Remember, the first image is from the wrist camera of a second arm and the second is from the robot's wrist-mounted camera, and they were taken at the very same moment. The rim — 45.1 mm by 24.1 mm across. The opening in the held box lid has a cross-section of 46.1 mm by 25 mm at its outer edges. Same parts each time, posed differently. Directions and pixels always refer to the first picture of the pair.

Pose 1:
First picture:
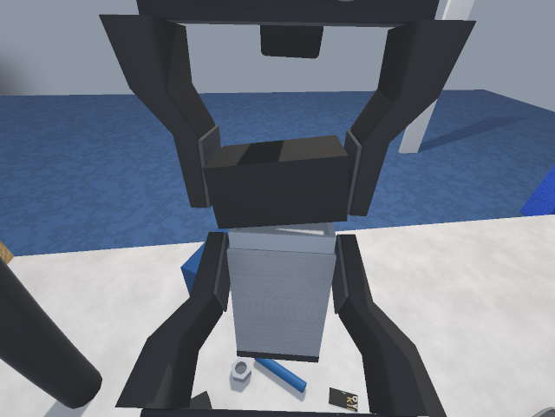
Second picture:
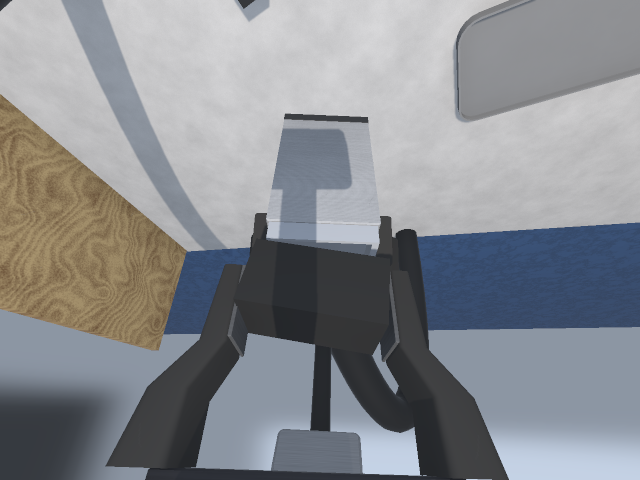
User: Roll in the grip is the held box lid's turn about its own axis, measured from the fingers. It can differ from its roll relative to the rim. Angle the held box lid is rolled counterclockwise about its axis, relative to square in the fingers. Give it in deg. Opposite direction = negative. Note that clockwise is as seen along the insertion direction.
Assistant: 0
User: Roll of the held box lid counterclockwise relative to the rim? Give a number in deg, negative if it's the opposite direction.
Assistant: 0
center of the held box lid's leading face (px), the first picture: [282, 207]

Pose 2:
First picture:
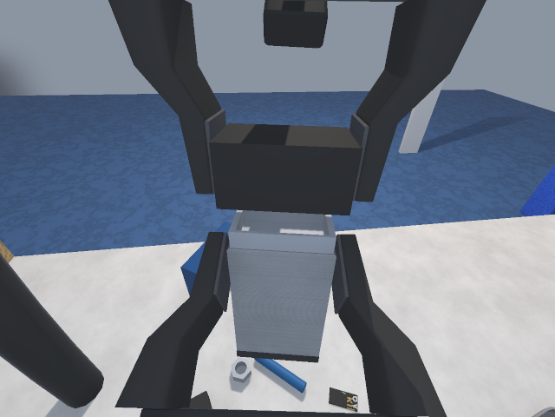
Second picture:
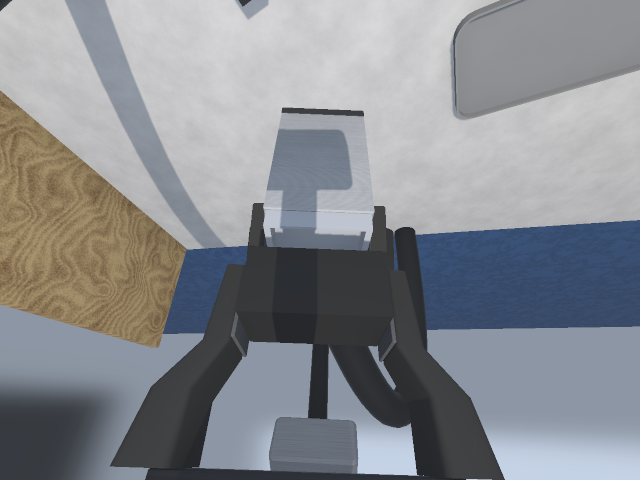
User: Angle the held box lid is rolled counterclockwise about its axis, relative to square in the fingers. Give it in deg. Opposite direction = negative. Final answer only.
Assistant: 0
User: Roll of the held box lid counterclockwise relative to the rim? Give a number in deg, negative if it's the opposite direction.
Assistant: 0
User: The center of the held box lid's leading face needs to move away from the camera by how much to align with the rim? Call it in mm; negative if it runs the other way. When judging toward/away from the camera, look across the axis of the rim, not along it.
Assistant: 0.0
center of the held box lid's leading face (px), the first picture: [284, 194]

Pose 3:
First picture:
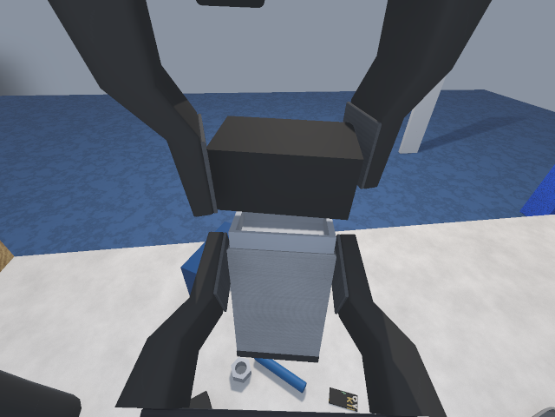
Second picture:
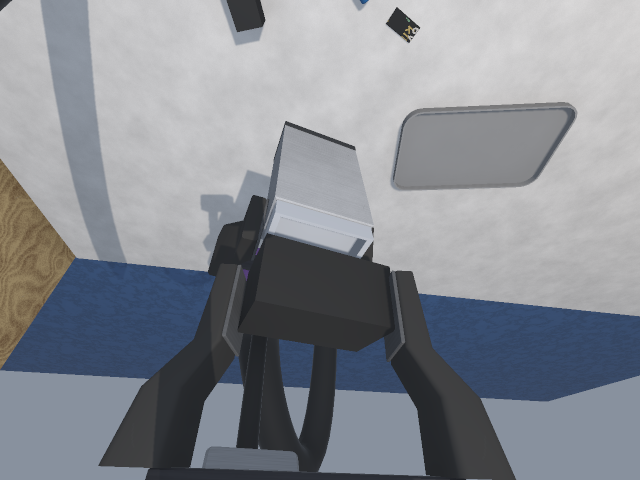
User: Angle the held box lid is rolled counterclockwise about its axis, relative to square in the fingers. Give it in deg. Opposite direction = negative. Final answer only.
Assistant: -22
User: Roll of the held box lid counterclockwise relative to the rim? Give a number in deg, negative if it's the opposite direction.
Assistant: -2
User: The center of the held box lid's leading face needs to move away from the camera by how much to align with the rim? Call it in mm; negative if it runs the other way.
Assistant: +0.1
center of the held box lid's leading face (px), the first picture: [283, 192]
